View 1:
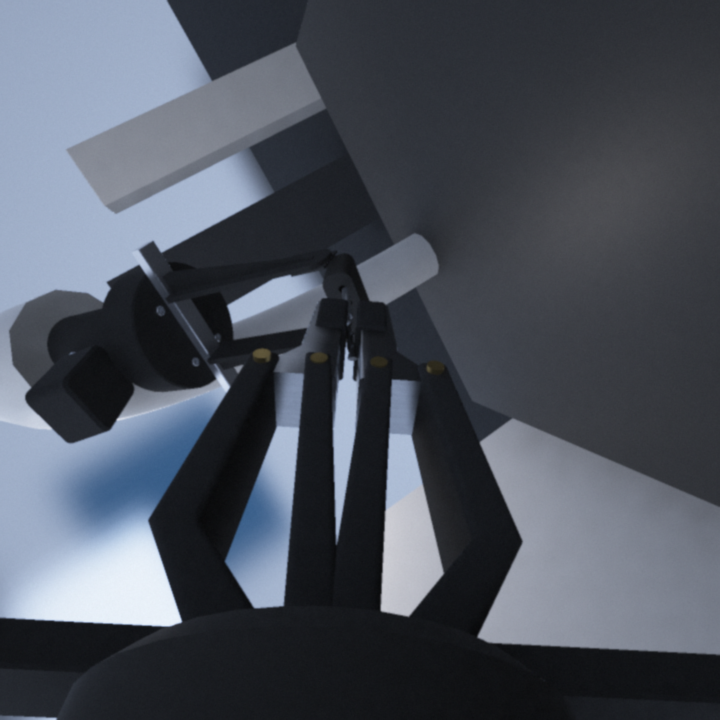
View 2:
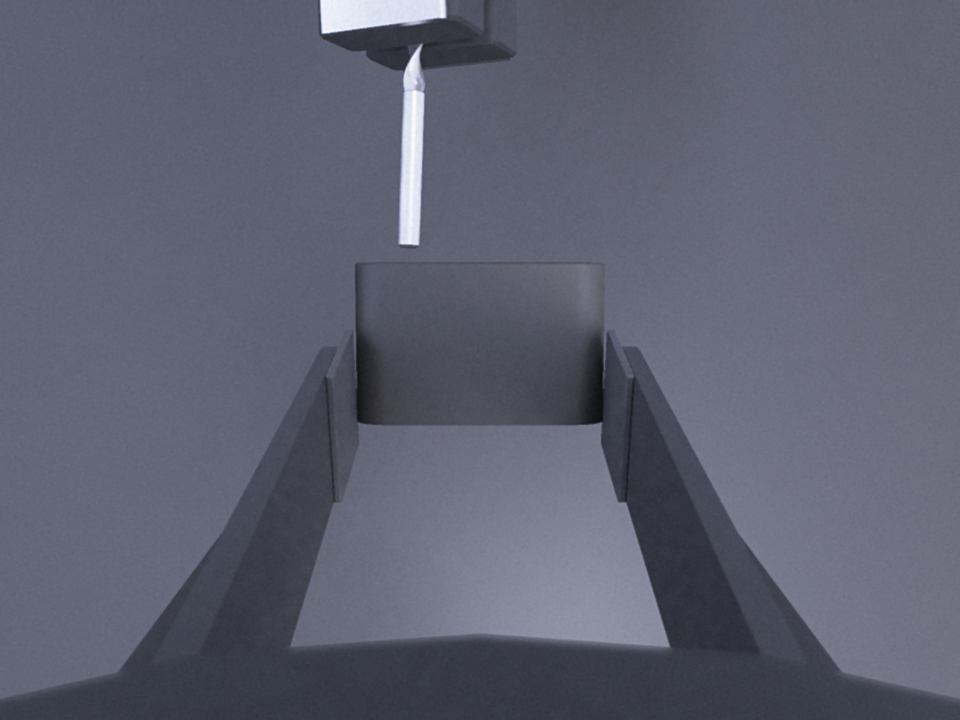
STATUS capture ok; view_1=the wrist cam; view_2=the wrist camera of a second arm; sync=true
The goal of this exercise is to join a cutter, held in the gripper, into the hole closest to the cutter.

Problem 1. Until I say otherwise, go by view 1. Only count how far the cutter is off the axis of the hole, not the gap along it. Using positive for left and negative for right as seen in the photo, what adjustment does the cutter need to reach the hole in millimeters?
+1 mm

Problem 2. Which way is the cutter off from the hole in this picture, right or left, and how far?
Right, 1 mm

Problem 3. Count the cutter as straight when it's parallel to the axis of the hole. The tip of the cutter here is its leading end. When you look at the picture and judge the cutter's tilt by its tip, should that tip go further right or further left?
The tip should go further right.

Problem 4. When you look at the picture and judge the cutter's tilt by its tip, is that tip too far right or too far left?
The tip is too far left.

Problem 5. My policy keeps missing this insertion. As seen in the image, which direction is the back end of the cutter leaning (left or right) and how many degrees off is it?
Right, 5.0 degrees

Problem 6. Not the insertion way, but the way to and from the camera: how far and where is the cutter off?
1 mm too close to the camera

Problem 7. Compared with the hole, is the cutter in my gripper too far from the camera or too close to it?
It's too close to the camera.

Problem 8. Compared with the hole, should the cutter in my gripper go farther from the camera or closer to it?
It should go farther from the camera.
